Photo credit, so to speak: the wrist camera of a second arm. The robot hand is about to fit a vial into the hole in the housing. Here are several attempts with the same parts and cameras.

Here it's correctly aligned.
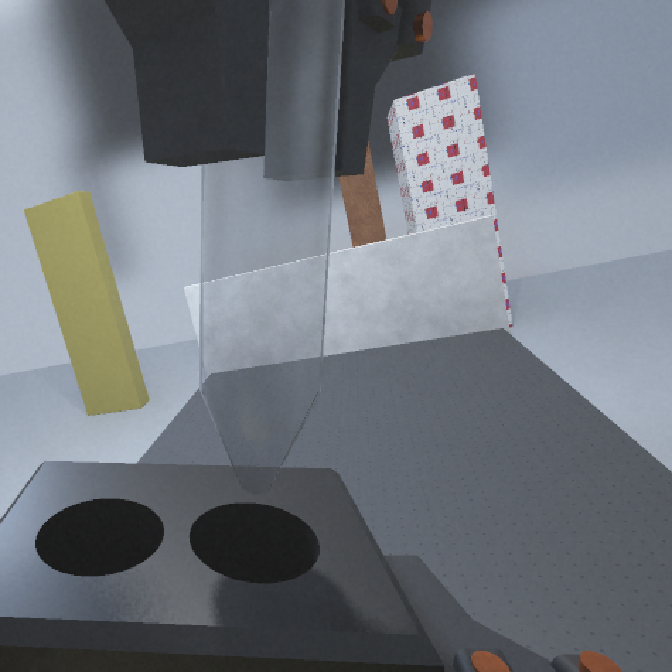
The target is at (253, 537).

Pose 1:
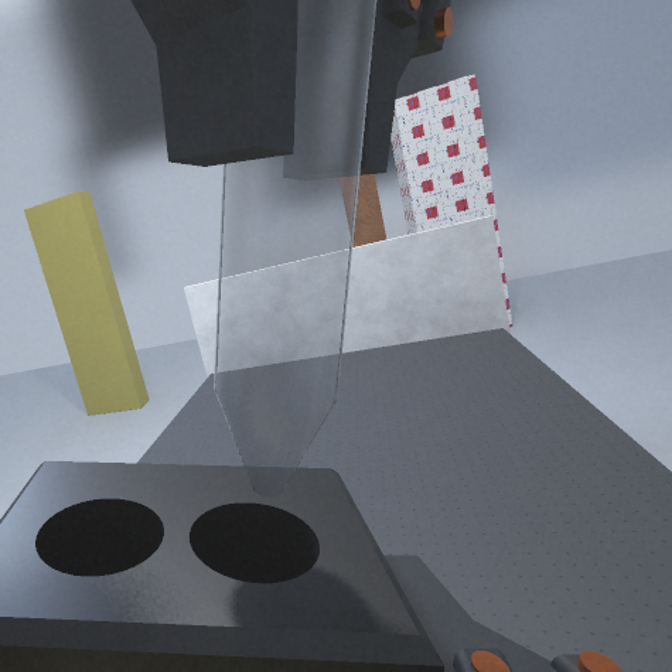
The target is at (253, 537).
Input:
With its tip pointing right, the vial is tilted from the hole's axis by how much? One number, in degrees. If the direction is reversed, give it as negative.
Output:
-1
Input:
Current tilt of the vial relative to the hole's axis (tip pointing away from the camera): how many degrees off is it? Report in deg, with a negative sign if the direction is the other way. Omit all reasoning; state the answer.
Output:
1
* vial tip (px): (267, 489)
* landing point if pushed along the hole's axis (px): (265, 540)

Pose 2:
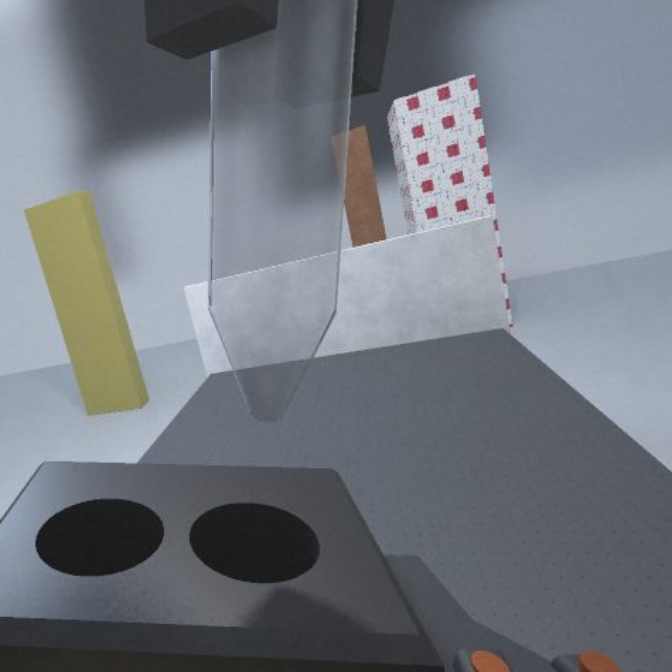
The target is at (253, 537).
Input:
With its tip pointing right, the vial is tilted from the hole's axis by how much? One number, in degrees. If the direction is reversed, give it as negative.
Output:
0
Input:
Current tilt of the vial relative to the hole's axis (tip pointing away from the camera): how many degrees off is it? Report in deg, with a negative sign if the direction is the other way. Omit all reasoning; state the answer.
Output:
0
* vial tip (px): (266, 416)
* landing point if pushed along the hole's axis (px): (261, 542)

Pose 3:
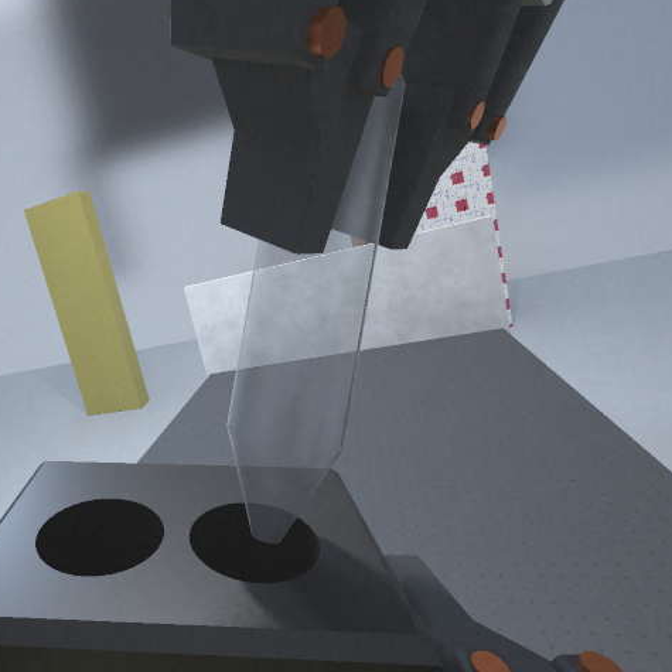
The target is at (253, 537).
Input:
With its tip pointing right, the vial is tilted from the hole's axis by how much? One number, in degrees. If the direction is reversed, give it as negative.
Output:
-7
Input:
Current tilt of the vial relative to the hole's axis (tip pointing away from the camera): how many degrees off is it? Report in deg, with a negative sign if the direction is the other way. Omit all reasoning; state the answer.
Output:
-13
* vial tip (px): (266, 537)
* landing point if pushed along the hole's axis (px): (265, 544)

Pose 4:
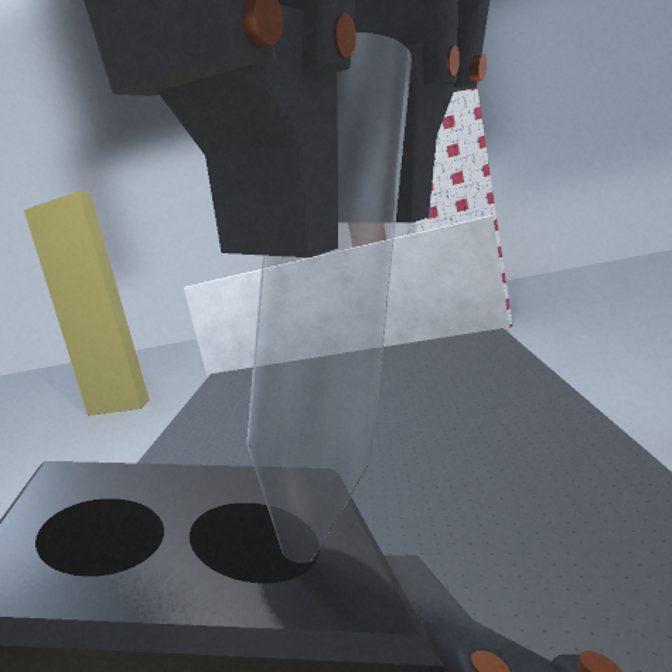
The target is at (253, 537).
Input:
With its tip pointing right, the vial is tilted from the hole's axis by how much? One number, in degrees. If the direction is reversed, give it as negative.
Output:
-2
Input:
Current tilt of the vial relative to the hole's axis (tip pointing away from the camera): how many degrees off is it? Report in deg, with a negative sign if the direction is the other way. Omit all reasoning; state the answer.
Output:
-9
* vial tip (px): (297, 555)
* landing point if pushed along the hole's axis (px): (297, 558)

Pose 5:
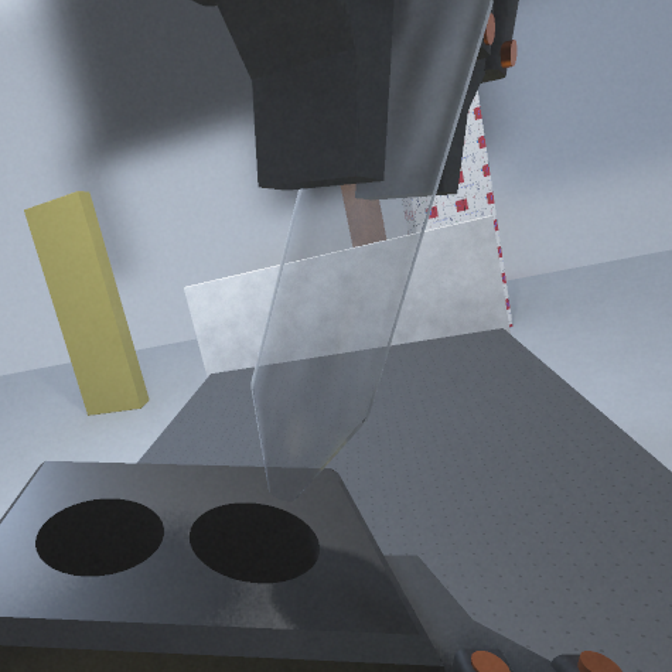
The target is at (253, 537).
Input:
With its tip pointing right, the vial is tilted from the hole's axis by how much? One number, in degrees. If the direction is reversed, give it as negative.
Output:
-11
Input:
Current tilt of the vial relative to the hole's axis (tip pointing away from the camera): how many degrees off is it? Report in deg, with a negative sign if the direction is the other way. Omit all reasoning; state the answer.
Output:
-3
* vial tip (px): (282, 493)
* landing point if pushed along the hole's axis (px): (280, 533)

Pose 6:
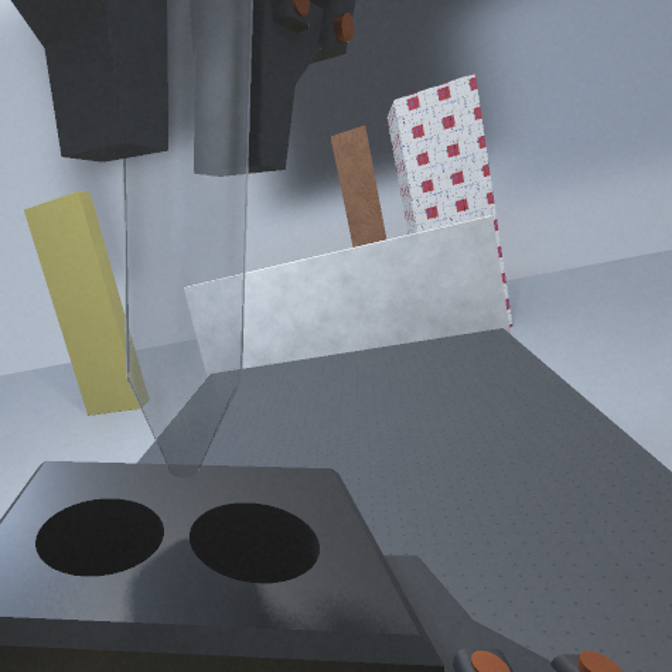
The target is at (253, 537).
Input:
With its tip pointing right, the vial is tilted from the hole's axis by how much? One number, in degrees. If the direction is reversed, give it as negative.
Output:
0
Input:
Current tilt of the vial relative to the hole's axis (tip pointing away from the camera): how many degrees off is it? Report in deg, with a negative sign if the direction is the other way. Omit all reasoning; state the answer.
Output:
0
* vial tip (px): (184, 471)
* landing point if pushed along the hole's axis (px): (183, 526)

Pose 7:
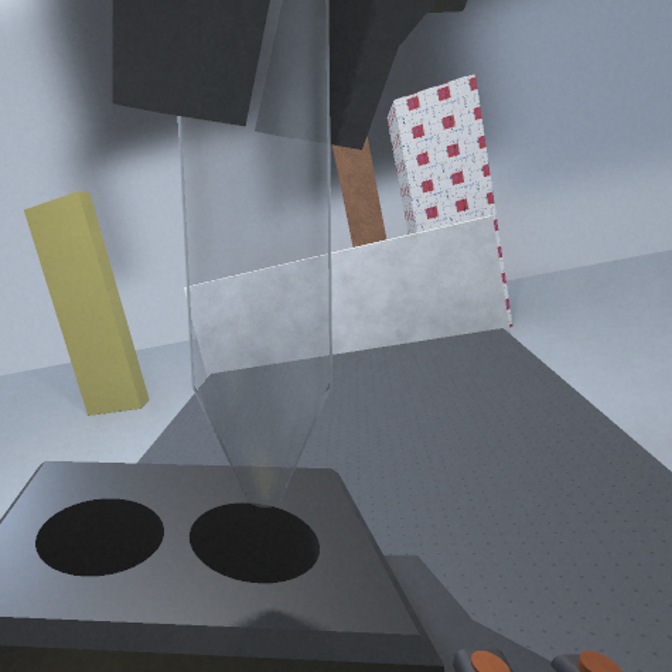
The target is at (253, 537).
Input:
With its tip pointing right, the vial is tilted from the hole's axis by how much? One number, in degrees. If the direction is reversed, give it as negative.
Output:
4
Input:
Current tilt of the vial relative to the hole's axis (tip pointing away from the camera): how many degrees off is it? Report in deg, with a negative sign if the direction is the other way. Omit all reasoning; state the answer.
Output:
-3
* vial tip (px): (264, 499)
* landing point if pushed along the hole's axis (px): (260, 582)
